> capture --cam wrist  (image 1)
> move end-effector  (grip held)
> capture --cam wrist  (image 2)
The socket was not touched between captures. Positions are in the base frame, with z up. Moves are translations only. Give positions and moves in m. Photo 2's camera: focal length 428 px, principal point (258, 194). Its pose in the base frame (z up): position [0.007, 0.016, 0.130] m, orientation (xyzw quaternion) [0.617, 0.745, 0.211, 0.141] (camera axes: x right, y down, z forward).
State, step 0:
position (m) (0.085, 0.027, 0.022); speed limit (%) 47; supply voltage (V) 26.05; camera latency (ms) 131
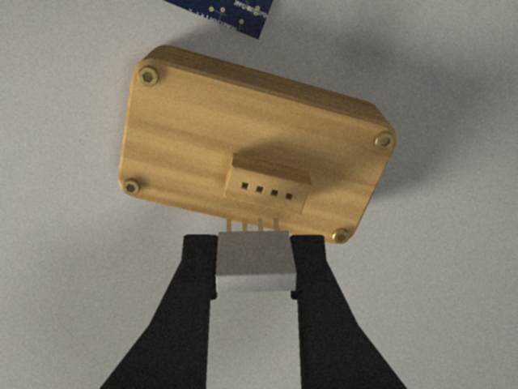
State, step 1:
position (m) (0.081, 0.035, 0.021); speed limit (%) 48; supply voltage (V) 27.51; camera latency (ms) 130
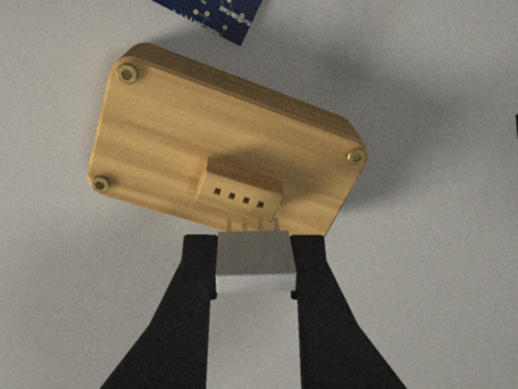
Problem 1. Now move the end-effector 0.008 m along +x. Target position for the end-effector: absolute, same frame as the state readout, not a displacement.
(0.089, 0.035, 0.021)
